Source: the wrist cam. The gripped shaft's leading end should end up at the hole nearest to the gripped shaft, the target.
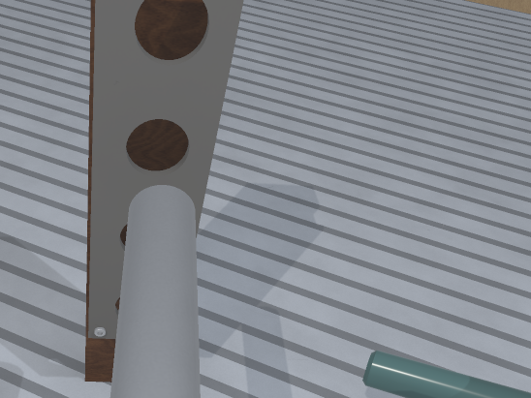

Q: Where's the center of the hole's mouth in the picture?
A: [157, 149]

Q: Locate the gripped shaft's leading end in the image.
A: [161, 209]

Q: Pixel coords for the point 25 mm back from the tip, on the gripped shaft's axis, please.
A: [160, 262]

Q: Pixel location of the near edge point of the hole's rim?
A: [155, 119]

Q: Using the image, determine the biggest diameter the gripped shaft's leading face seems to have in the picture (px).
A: 53

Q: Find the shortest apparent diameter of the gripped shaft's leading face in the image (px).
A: 44

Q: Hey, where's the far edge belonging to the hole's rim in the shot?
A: [159, 176]

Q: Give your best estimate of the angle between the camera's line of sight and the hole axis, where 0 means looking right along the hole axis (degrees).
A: 31

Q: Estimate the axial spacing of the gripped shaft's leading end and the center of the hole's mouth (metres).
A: 0.0328

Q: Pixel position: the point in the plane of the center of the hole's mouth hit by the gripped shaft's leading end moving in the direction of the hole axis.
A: [157, 153]

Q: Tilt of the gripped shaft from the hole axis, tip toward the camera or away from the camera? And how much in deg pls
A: 1° away

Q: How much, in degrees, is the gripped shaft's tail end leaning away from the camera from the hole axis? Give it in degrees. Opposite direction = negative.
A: -1

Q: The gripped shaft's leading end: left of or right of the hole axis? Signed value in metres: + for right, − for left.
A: -0.0001

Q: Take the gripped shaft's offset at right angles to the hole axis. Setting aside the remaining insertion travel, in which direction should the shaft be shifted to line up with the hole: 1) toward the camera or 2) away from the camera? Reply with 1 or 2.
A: 1

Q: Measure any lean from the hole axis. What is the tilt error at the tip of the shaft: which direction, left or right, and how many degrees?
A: Right, 4°

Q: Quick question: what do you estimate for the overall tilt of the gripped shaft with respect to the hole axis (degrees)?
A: 4

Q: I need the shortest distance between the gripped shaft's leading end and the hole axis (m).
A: 0.0016
